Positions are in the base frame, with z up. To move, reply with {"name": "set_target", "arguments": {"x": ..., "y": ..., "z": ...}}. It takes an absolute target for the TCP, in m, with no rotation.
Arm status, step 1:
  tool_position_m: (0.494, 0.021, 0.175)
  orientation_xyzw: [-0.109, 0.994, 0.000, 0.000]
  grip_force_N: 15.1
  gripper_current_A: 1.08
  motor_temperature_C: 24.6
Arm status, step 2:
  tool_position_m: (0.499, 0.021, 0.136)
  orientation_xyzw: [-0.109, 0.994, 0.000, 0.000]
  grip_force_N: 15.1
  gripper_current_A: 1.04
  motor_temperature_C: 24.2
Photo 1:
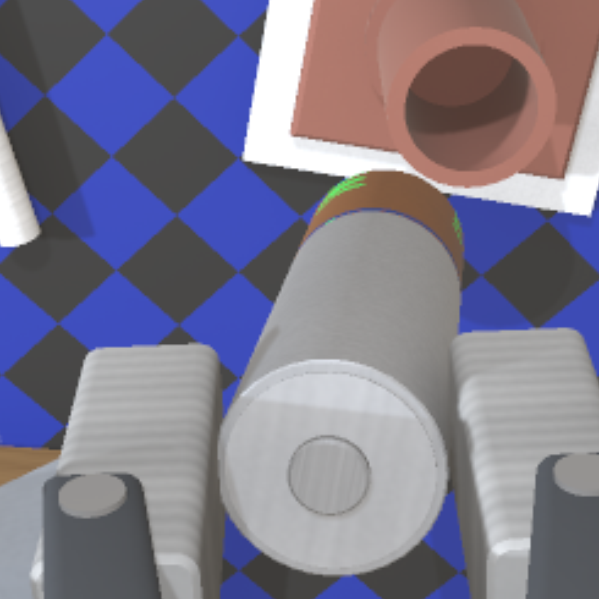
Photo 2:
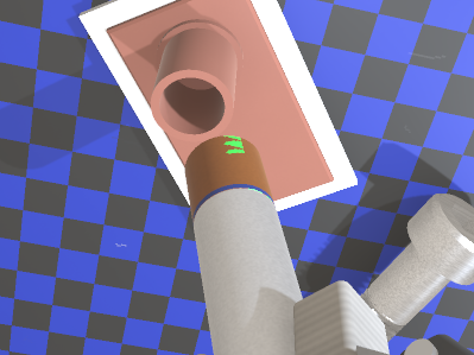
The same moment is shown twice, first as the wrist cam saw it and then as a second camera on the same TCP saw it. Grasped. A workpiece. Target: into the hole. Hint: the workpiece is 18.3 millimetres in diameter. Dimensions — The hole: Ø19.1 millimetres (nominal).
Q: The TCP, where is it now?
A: (0.499, 0.021, 0.136)
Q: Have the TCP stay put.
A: {"name": "set_target", "arguments": {"x": 0.499, "y": 0.021, "z": 0.136}}
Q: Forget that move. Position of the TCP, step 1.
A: (0.494, 0.021, 0.175)
